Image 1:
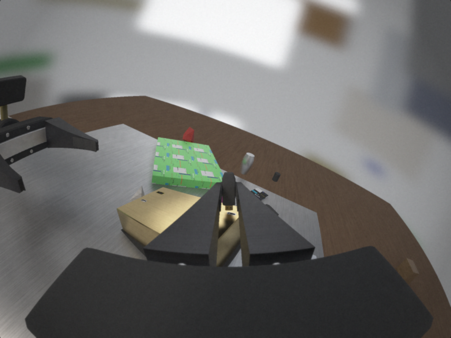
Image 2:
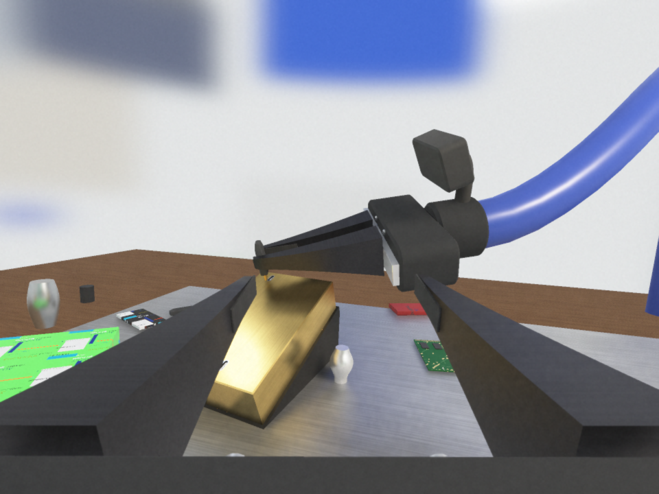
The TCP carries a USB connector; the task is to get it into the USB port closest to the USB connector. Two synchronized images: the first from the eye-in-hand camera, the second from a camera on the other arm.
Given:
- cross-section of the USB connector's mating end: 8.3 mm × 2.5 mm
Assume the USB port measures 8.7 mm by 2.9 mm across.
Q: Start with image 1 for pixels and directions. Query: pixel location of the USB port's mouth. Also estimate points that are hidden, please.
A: (231, 213)
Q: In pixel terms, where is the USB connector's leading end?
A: (229, 210)
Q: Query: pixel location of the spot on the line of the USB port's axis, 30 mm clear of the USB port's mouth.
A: (231, 186)
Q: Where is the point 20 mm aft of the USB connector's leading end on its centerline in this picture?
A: (228, 192)
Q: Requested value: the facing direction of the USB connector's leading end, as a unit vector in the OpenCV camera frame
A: [0.02, 0.96, 0.28]
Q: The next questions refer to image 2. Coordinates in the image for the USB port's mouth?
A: (270, 278)
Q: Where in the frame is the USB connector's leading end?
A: (266, 278)
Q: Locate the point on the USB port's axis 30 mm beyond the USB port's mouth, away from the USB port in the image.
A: (264, 252)
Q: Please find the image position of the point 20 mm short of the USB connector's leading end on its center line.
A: (262, 261)
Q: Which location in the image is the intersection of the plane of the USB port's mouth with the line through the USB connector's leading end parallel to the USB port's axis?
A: (266, 280)
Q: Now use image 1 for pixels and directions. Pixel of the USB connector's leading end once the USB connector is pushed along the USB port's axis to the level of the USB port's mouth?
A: (229, 211)
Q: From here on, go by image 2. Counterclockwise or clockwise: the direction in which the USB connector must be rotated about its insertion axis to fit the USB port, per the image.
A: clockwise
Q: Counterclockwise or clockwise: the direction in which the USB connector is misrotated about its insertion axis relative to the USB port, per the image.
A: counterclockwise
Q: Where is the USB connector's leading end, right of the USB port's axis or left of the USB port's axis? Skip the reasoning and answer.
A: left
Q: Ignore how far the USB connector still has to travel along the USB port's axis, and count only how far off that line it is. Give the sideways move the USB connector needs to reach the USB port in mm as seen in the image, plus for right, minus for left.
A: +4.5 mm
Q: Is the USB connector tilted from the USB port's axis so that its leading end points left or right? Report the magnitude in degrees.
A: 0 degrees
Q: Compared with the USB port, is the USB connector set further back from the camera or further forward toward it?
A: Further forward
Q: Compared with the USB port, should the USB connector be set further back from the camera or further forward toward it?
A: Further back
